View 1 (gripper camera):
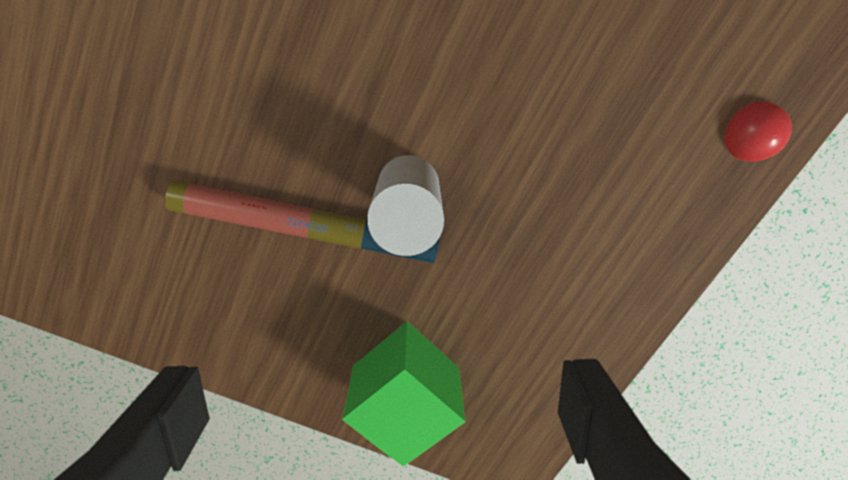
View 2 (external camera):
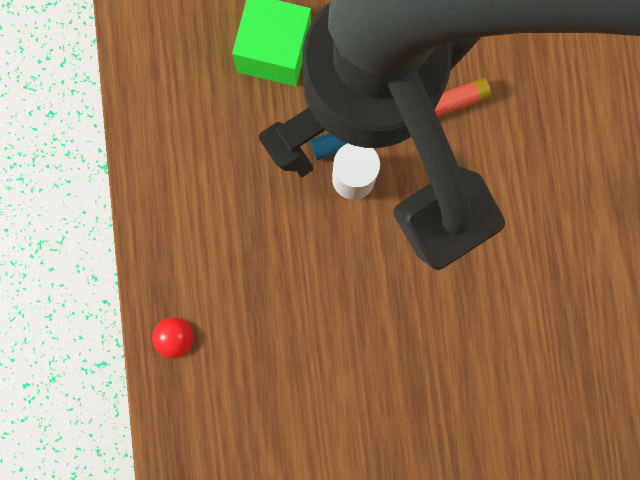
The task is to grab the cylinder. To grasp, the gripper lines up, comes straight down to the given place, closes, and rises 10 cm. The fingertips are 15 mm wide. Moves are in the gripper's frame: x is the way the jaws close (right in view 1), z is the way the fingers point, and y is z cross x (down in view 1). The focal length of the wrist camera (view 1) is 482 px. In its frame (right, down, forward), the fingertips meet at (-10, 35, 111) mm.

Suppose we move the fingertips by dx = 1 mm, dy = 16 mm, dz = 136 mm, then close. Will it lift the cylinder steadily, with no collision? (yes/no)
no

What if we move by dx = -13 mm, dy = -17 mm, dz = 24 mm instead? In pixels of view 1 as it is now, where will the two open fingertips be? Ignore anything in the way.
(182, 278) and (492, 273)

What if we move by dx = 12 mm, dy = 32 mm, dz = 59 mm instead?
(319, 353) and (540, 350)

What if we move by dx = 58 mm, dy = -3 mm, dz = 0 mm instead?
(457, 376) and (815, 370)

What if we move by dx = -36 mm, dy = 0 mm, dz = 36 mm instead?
(133, 315) and (406, 310)

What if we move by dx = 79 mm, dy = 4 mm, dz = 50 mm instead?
(508, 297) and (756, 293)

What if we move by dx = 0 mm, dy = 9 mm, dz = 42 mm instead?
(264, 326) and (521, 321)
